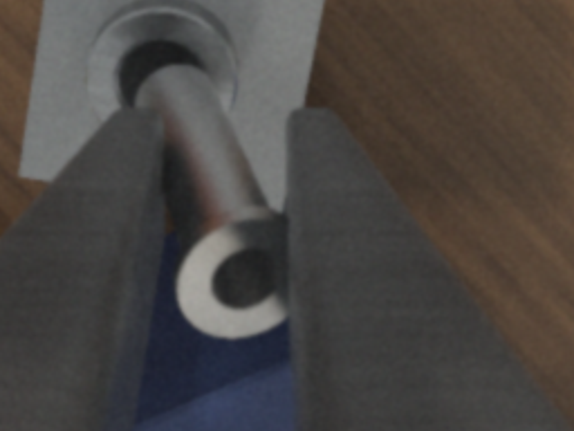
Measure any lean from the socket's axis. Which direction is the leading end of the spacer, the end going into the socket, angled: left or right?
left
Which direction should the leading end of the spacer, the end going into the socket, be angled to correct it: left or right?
right
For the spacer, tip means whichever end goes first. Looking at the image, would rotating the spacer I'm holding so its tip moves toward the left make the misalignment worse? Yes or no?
Yes
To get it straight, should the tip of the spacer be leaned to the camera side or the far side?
Lean it 4° to the far side.
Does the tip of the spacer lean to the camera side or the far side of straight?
It leans to the camera side, by 4°.
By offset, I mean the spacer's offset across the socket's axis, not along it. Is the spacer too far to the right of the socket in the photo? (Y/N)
Y
